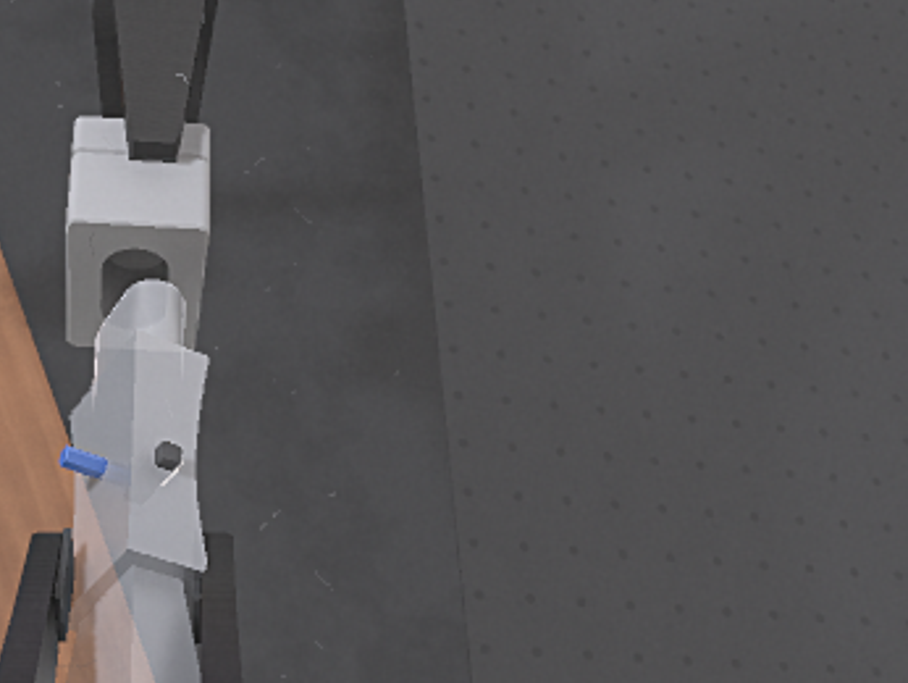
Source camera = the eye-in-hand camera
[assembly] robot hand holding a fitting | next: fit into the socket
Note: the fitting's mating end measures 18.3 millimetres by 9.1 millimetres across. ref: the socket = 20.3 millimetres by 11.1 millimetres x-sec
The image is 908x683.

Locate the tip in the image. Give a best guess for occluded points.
[140, 317]
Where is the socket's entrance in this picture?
[134, 291]
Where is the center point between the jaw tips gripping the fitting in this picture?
[133, 550]
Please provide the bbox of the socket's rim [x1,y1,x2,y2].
[100, 248, 169, 329]
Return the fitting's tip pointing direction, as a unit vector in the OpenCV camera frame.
[0.01, -0.82, 0.57]
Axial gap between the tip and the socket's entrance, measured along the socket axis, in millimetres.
15 mm
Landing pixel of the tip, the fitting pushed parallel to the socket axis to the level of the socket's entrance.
[142, 242]
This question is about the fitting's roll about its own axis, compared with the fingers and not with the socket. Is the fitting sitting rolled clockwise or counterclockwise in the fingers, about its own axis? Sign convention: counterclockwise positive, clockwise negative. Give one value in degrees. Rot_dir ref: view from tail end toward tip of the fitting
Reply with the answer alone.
-30
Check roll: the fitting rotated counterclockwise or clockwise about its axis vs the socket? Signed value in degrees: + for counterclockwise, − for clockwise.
-25
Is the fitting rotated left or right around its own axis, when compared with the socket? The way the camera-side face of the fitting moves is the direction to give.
Right
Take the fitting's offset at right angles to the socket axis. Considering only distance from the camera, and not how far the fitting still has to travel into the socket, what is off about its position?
It is too close to the camera
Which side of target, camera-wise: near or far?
Near.
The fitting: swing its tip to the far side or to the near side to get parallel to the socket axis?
Near side
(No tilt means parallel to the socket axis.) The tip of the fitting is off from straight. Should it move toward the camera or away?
toward
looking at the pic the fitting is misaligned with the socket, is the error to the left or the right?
to the right
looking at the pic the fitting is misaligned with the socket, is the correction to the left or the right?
to the left
